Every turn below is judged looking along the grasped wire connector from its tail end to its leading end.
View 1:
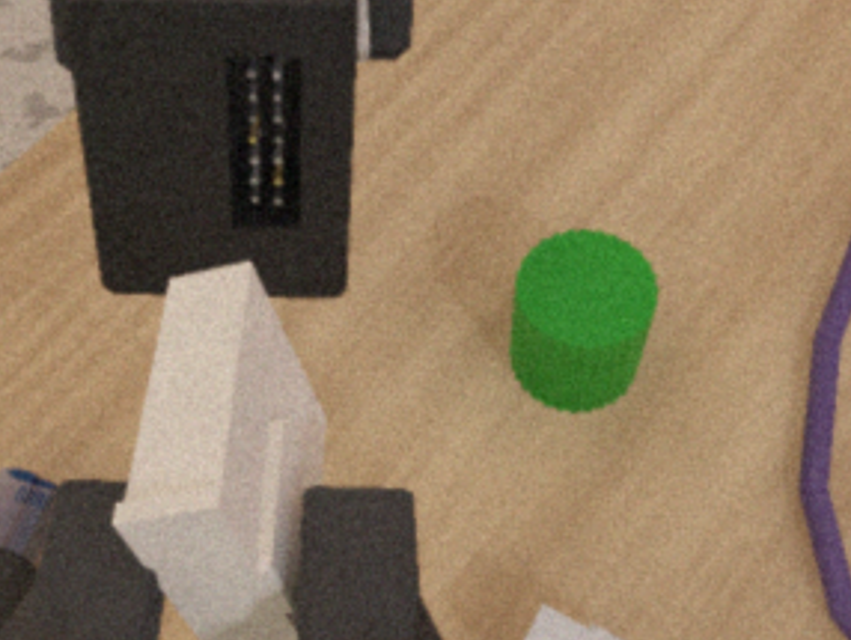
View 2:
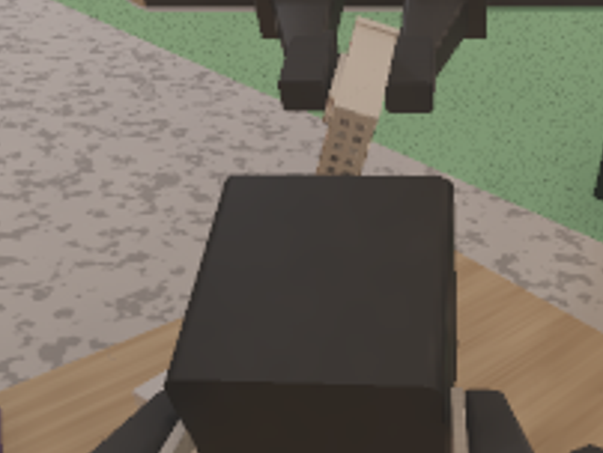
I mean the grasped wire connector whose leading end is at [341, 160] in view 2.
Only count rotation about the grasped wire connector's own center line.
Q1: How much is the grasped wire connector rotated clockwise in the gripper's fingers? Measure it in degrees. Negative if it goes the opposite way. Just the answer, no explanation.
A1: -19
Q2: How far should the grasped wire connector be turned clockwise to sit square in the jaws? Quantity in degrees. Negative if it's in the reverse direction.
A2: 19
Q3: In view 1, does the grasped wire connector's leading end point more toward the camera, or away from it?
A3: away
